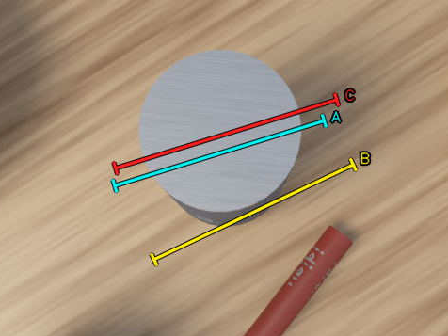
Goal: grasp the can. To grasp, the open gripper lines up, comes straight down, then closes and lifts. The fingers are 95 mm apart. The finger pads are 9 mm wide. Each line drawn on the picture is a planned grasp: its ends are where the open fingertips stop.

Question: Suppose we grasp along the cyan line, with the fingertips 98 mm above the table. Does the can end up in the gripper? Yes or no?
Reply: Yes
